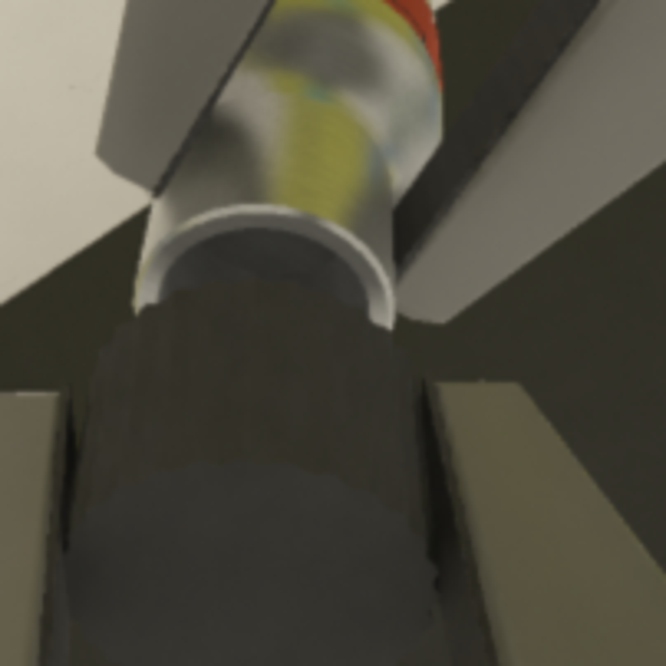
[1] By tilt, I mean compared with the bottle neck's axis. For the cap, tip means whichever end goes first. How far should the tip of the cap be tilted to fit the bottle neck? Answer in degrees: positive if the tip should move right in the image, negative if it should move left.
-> +2°
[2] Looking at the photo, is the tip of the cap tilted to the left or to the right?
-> To the left.
